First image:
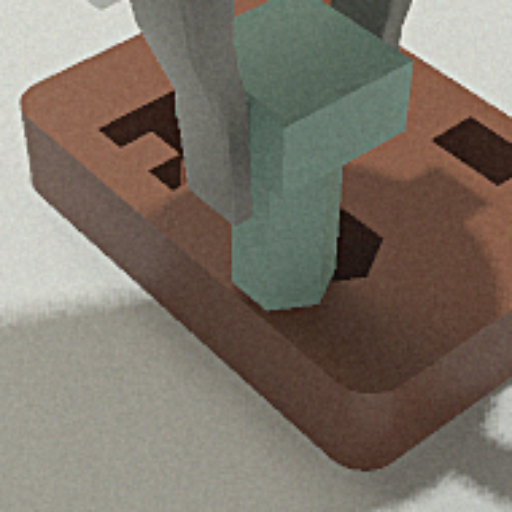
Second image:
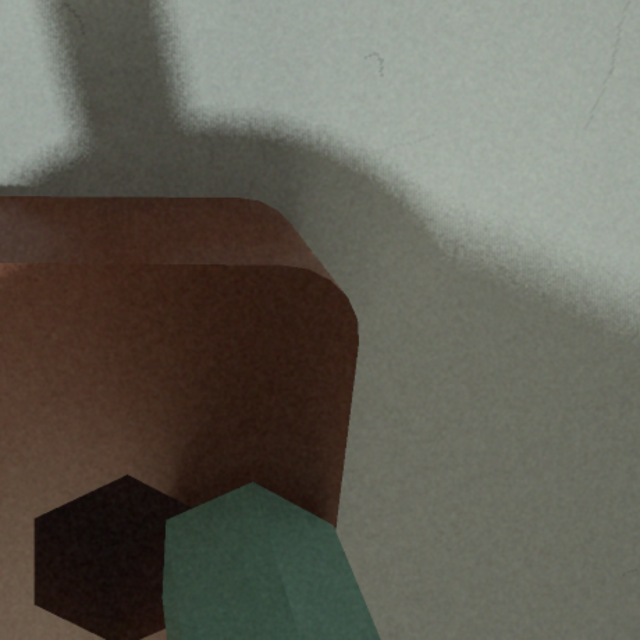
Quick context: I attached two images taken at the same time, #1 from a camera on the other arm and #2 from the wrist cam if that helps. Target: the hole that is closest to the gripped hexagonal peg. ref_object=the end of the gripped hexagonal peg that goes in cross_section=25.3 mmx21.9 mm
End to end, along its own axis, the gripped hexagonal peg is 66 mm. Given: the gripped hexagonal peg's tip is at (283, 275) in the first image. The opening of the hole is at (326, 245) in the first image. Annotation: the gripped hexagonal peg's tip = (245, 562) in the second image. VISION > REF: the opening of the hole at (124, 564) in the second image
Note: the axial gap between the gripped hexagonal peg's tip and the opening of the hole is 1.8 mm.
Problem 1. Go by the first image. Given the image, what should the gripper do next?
Shift the gripped hexagonal peg 0.010 m to the right and 0.013 m further from the camera. Then slide it straight in.
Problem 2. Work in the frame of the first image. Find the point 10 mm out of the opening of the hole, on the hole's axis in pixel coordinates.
(328, 216)
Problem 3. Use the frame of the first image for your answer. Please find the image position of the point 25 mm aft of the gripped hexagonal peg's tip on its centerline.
(286, 197)
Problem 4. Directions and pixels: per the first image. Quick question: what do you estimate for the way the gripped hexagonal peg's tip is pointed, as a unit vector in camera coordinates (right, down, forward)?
[-0.01, 0.70, 0.71]
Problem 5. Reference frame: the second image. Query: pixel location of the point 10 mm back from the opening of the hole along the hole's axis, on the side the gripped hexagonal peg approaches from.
(129, 618)
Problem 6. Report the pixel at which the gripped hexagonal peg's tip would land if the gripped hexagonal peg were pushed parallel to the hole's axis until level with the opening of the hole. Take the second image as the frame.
(243, 553)
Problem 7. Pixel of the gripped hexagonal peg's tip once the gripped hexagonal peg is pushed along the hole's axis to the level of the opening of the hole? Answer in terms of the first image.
(283, 280)
